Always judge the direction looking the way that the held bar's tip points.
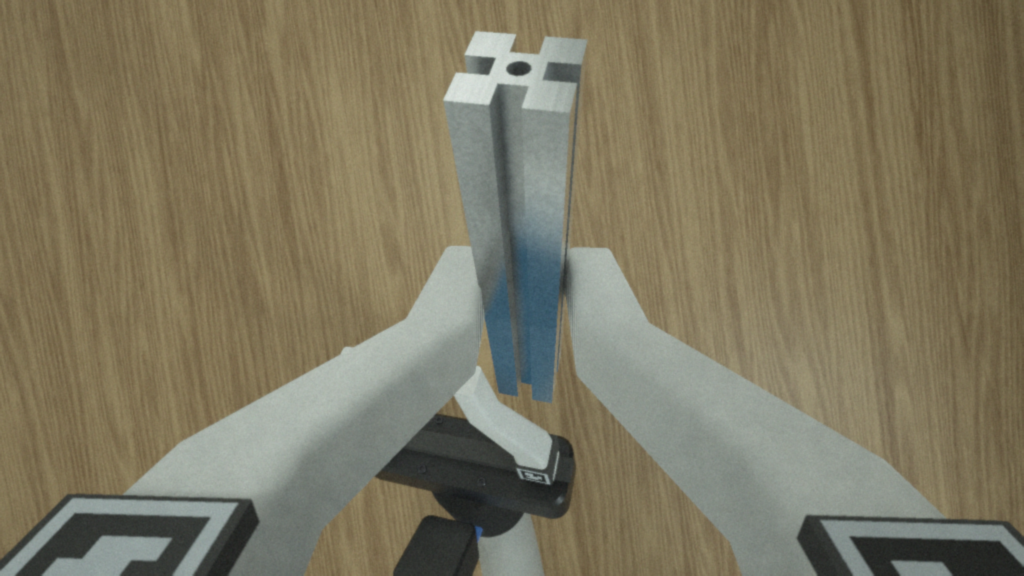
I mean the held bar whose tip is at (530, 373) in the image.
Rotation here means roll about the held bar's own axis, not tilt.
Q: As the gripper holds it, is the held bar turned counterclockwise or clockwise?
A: clockwise
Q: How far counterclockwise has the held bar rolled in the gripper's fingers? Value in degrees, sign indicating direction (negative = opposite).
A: -11
